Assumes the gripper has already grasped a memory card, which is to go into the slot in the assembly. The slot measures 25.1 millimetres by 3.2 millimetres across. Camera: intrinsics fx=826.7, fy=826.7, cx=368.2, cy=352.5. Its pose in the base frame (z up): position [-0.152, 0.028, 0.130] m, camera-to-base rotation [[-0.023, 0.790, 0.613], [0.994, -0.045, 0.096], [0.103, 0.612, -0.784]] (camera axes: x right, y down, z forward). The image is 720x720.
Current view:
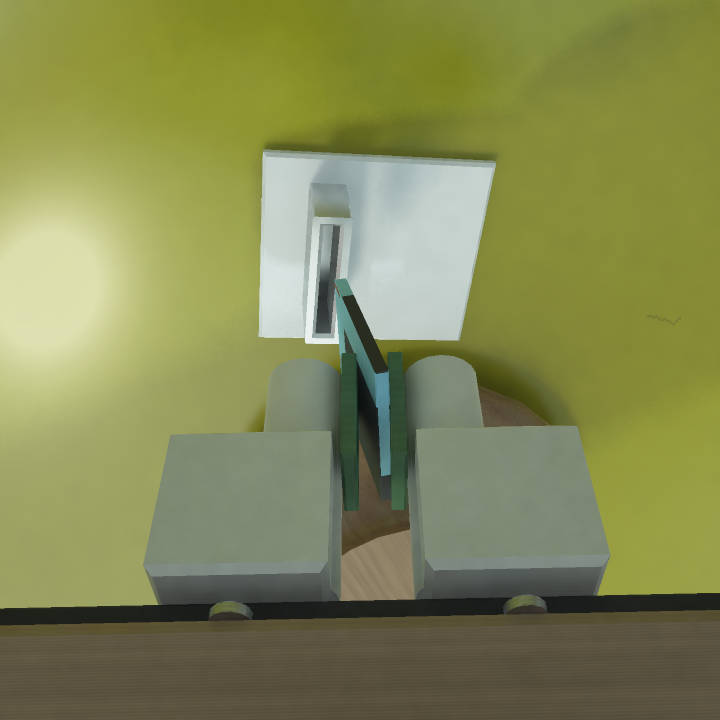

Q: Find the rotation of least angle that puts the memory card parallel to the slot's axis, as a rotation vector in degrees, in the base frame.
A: [7, 8, 0]

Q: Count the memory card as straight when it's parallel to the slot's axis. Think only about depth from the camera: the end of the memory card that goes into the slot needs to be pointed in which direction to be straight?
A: Toward the camera

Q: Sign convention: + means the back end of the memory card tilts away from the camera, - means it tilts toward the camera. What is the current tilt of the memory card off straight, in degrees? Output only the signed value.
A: -6.9

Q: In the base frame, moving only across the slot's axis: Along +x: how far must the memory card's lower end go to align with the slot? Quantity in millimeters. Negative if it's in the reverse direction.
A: -2.0

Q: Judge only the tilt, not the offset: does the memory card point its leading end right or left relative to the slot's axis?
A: Left

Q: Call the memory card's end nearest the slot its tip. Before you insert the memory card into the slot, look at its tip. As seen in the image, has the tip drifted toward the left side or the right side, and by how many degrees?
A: The left side, 7.2 degrees

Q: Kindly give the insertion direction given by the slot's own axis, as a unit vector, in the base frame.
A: [0.00, 0.00, -1.00]

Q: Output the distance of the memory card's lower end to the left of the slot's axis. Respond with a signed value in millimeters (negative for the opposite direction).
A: -1.8

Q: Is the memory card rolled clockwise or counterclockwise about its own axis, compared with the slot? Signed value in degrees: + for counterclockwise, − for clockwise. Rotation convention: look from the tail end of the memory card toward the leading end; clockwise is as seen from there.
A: 7.1

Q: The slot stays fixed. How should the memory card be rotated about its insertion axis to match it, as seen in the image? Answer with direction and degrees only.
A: clockwise 7.1 degrees

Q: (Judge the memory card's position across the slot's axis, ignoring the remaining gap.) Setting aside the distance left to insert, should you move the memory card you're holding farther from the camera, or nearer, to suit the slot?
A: Nearer

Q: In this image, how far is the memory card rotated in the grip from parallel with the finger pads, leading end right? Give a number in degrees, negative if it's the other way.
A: -12.1

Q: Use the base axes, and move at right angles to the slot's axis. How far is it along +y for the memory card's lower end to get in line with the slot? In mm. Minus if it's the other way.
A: -2.0
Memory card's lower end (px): [344, 337]
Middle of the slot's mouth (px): [327, 284]
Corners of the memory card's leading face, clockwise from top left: [334, 279], [345, 277], [353, 391], [342, 393]
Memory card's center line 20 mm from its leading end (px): [367, 396]
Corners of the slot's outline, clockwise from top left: [323, 227], [340, 227], [331, 335], [315, 335]
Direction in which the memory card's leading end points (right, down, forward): [-0.22, -0.49, 0.84]
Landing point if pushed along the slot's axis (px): [337, 292]
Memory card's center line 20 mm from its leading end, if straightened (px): [353, 410]
